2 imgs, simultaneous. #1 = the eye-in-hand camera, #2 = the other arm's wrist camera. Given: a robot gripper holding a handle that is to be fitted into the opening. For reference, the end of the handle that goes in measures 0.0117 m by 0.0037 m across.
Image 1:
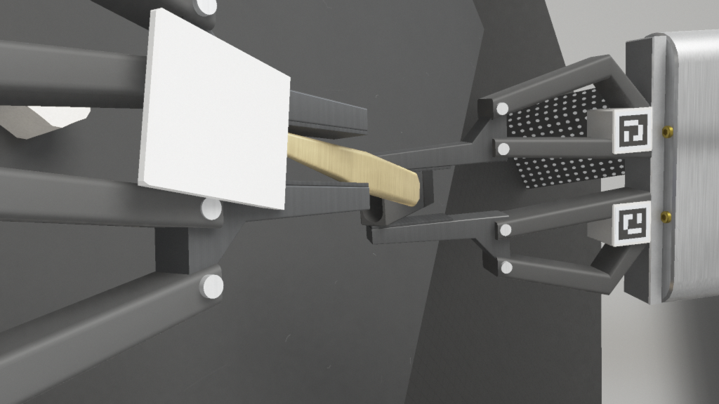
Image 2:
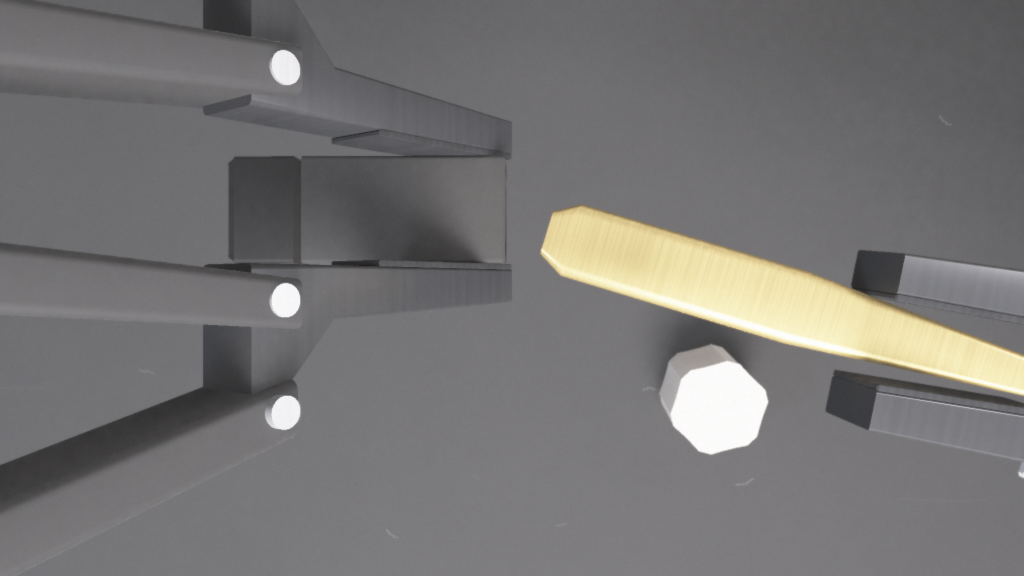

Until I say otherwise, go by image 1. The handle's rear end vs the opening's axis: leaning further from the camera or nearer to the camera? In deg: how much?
nearer, 7°
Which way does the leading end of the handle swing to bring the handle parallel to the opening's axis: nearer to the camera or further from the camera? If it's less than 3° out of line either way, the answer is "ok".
nearer
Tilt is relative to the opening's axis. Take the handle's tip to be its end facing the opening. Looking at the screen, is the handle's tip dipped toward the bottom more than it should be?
Yes
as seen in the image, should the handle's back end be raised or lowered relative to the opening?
it should be lowered.
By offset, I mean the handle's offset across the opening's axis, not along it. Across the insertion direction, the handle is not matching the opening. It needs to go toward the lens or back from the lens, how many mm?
Back from the lens, 21.7 mm.
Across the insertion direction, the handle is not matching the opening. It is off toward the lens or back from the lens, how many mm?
Toward the lens, 21.7 mm.
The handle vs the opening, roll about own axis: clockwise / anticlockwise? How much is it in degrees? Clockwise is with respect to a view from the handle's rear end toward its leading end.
anticlockwise, 3°
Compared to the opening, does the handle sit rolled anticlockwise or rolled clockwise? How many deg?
anticlockwise, 3°
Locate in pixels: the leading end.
[416, 190]
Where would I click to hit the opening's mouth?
[372, 200]
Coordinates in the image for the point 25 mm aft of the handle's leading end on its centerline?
[386, 180]
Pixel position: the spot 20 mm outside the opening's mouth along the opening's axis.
[345, 211]
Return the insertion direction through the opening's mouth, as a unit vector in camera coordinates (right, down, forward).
[0.47, -0.18, 0.86]
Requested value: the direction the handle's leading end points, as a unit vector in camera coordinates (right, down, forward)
[0.45, 0.12, 0.88]
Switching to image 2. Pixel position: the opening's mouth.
[505, 211]
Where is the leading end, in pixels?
[547, 232]
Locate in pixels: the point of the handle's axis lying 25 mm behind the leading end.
[700, 278]
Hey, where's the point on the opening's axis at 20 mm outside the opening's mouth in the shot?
[615, 211]
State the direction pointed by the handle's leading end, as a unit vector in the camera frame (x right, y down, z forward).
[-0.96, -0.29, 0.04]
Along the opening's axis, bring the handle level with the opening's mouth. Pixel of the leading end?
[501, 232]
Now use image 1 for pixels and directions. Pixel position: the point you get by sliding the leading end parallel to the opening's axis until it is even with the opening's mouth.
[424, 187]
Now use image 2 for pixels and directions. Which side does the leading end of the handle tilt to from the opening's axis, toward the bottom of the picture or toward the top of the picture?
up
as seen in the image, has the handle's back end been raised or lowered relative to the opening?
it's been lowered.
